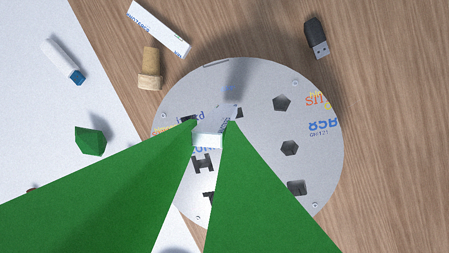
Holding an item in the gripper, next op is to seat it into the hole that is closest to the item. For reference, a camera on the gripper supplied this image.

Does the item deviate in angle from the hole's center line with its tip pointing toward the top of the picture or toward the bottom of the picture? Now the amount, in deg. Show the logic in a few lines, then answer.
Tip at [228, 108]
50 mm back along its center line: [214, 128]
If it were straight, that would be at [214, 120]
The difference has a component of 7.8 px toward the bottom of the picture
At about 1.75 px/mm, that's 7.8 / 1.75 = 4.5 mm
Its tail end leans asin(4.5 / 50) = 5° that way, so its tip points toward the top of the picture
Answer: 5° up
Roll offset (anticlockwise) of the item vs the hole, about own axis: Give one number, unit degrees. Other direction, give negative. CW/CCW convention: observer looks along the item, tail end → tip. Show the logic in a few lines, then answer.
Across its tip, its midline runs from [220, 107] to [236, 108]
Matched to the hole, that would run from [220, 110] to [236, 106]
So it's rolled about 16° clockwise
Answer: -16
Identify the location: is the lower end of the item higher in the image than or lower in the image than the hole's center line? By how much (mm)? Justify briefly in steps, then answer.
Tip at [228, 108], hole at [233, 114]
Gap along the axis ≈ 9.6 mm
Pushed straight in, it lands at [230, 106]
Its miss has a component of 7.3 px toward the top of the picture
Scale that way ≈ 1.15 px/mm
Offset = 7.3 / 1.15 = 6.3 mm
Answer: 6.3 mm higher
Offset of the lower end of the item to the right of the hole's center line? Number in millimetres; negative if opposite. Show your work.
Tip at [228, 108], hole at [233, 114]
Gap along the axis ≈ 9.6 mm
Pushed straight in, it lands at [230, 106]
Its miss has a component of 3.4 px to the left
Scale that way ≈ 1.15 px/mm
Offset = 3.4 / 1.15 = 3.0 mm
Answer: -3.0
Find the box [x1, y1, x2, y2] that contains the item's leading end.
[220, 103, 236, 112]
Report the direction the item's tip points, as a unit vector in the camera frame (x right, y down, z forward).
[0.15, -0.35, 0.93]
